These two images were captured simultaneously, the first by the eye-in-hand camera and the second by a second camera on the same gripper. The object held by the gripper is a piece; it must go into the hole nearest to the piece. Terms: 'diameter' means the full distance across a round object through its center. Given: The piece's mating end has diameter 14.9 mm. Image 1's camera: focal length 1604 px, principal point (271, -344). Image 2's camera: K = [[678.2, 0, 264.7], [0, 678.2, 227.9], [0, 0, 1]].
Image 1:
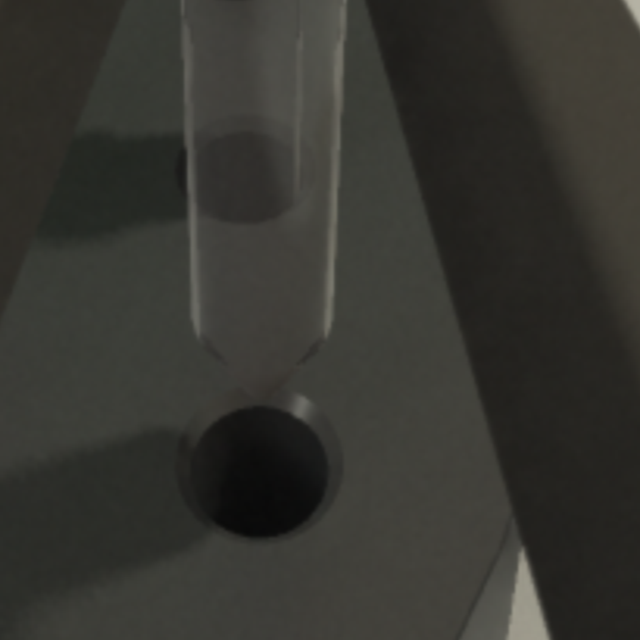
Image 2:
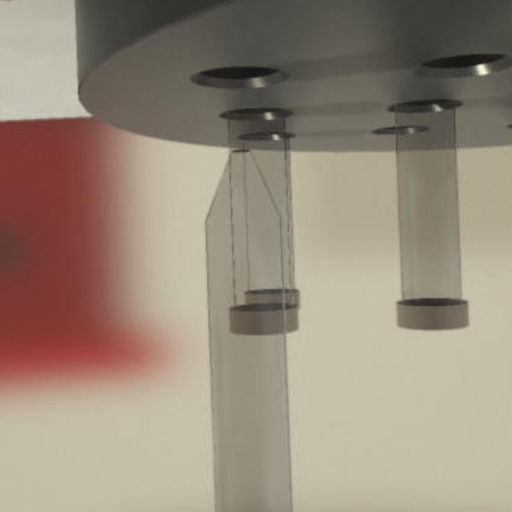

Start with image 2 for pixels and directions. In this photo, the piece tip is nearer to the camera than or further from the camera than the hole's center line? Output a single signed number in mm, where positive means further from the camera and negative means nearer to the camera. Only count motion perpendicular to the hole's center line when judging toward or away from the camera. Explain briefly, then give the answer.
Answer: Image 2: leading end at (241, 151), hole at (239, 78)
Image 1: leading end at (262, 384), hole at (259, 461)
Let g be the gap along the axis, d the offset away from image 2's camera, and s the offset to the right in image 2
s ≈ -0.3 mm
In image 2 it looks 13.9 mm out along the axis: 0.98 g + 0.22 d = 13.9
In image 1 it looks 7.6 mm out along the axis: 0.53 g + 0.84 d + 0.04 s = 7.6
Solving: g = 14.2 mm, d = 0.1 mm
Answer: 0.1
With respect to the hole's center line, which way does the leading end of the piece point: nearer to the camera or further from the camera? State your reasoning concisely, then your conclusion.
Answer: If it were straight, the piece would be seen about 83° from end-on
It's seen about 81° from end-on
Its tail end leans 83 - 81 = 2° nearer to the camera, so its leading end points further from the camera
Answer: Further
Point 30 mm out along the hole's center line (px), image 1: (259, 291)
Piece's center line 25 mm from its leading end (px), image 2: (245, 279)
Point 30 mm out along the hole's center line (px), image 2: (245, 231)
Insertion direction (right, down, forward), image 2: [-0.04, -1.00, 0.00]
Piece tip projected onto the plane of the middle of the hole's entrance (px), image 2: (238, 78)
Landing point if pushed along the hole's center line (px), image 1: (261, 461)
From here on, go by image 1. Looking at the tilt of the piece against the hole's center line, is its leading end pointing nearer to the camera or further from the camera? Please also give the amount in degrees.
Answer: 2° further
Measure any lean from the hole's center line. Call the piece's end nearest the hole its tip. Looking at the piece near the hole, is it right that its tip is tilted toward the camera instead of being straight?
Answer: No
